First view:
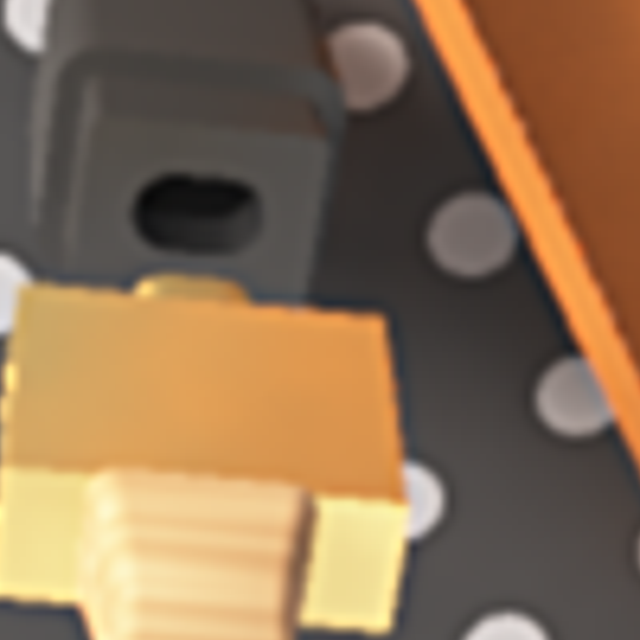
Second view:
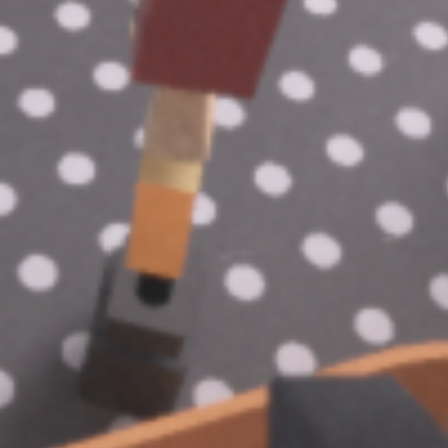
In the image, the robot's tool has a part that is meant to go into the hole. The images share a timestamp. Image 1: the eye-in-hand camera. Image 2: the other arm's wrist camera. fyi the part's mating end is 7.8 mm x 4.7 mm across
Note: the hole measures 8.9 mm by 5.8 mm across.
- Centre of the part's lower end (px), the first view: [192, 309]
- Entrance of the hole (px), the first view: [198, 215]
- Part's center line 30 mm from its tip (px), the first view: [197, 582]
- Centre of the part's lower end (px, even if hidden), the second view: [160, 236]
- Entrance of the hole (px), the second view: [155, 282]
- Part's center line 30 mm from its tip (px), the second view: [181, 110]
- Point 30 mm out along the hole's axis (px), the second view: [185, 177]
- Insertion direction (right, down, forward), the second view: [-0.08, 0.68, 0.73]
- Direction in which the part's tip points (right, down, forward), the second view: [-0.03, 0.73, 0.68]
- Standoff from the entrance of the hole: 12 mm
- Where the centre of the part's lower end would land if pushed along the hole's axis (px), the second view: [149, 275]
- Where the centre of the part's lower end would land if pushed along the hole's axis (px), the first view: [179, 230]
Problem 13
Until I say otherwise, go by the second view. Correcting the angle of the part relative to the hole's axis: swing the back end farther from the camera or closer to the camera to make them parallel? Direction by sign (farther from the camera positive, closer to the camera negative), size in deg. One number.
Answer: -3
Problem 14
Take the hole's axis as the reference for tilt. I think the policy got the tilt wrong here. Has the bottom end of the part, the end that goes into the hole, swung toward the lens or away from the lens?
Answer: toward
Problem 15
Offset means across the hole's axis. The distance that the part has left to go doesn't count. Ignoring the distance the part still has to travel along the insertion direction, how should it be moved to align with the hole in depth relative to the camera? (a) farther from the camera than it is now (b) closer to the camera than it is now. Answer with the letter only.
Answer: b
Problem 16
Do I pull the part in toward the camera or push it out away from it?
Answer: Pull it in toward the camera, 1 mm.
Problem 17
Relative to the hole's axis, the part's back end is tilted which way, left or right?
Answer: Left
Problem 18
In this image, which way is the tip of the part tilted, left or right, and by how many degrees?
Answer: Right, 4 degrees
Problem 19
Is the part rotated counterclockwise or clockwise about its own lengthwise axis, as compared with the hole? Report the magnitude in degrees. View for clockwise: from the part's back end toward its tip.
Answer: Counterclockwise, 1 degree
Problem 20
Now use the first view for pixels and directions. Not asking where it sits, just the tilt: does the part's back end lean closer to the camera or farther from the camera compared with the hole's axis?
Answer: Farther
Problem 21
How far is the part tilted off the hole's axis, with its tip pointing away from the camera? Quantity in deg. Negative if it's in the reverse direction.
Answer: -2
